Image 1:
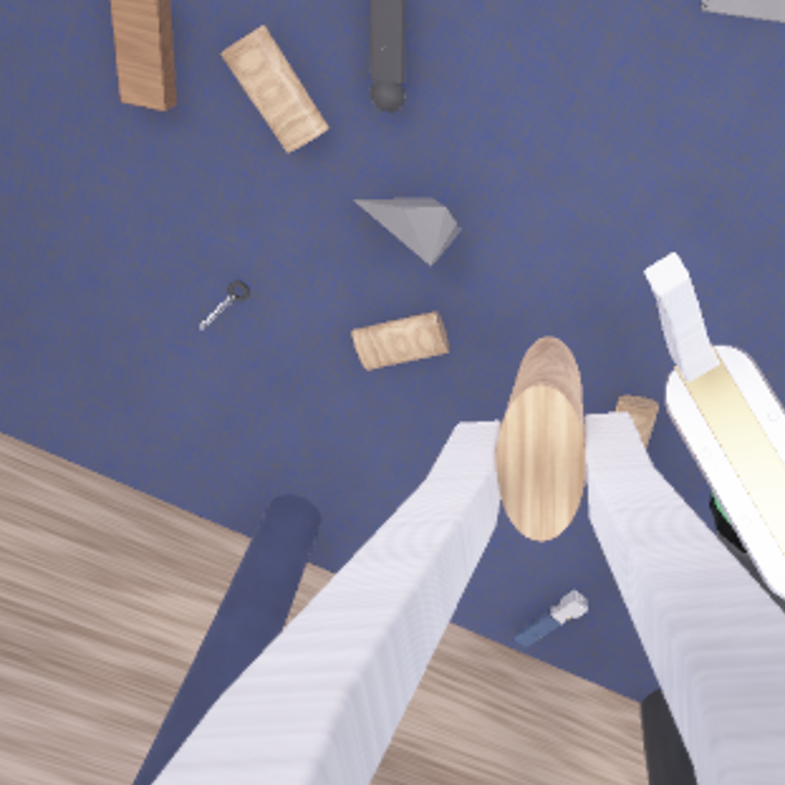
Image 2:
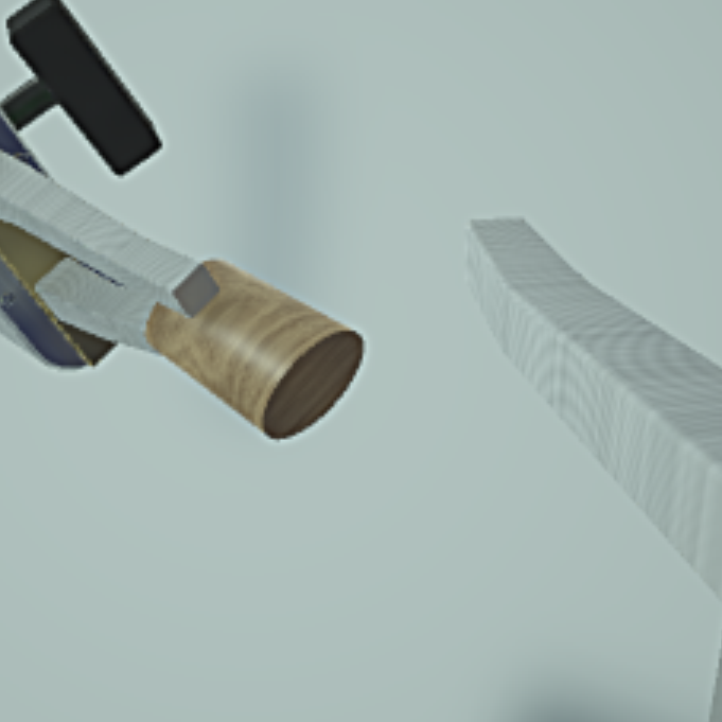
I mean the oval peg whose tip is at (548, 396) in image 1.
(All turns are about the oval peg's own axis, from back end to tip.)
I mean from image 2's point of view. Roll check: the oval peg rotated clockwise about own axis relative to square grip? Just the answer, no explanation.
No
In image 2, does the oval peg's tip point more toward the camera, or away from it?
Toward
